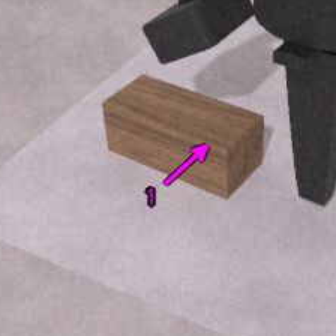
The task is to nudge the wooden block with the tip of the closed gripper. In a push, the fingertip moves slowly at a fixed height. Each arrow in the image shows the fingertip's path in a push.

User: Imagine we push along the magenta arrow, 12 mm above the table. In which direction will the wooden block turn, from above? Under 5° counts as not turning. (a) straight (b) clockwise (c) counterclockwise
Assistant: c
